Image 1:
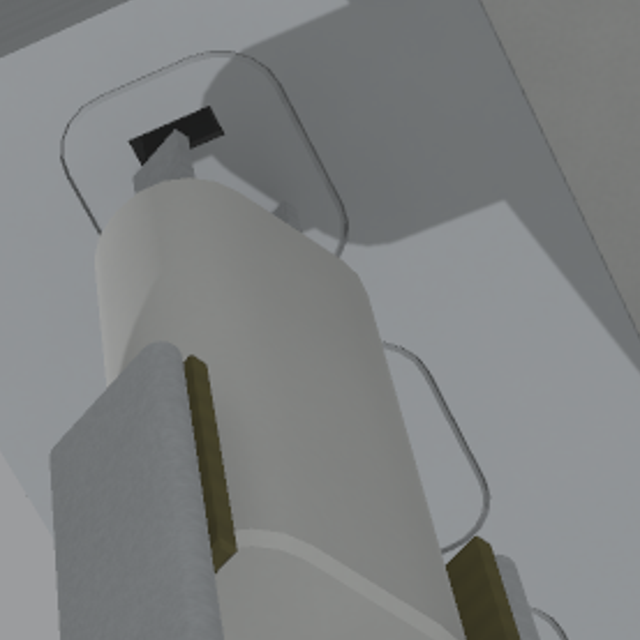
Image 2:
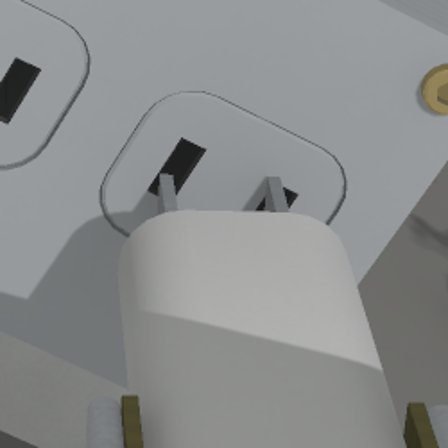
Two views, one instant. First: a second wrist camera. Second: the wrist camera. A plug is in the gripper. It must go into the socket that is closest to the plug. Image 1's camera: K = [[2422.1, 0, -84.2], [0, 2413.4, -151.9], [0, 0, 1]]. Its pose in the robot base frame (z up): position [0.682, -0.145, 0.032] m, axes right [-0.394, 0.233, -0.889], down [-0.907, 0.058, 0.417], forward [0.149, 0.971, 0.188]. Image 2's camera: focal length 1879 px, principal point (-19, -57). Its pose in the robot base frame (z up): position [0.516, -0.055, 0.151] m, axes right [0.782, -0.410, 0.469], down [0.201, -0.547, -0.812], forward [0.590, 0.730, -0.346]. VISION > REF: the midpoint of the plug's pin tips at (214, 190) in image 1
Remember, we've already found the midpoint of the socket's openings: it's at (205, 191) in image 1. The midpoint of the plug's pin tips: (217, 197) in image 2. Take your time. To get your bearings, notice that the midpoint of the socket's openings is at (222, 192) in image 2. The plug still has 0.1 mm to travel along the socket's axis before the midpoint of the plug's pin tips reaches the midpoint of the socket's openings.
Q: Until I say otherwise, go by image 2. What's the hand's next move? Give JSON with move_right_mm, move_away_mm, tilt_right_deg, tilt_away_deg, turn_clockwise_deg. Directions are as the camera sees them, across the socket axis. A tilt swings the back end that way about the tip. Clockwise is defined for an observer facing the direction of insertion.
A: {"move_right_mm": 0.7, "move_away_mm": -0.4, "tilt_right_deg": 0, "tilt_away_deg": 0, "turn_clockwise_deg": 27}
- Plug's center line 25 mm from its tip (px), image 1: (243, 345)
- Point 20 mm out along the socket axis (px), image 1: (227, 312)
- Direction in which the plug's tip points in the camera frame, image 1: [0.02, -0.38, 0.92]
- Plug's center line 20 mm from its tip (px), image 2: (236, 290)
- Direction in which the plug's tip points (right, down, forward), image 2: [0.02, -0.38, 0.92]
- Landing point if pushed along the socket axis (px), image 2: (217, 196)
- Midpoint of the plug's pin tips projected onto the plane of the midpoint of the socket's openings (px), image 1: (214, 190)
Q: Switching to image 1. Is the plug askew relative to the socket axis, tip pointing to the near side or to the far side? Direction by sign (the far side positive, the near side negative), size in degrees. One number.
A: 0
